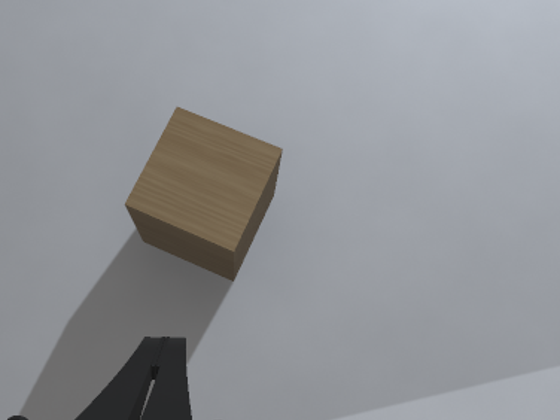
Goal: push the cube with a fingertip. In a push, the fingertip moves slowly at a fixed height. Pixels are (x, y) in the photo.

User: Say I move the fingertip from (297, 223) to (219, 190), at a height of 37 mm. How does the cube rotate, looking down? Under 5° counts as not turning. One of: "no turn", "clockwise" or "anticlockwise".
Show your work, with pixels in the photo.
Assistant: In the photo, it goes mostly left.
The center of mass is at (207, 199). Projected to the push's height, it's at (205, 185).
The push's line passes through the center of mass.
Pushing left, through the center of mass, slides it with almost no turn.
Answer: no turn
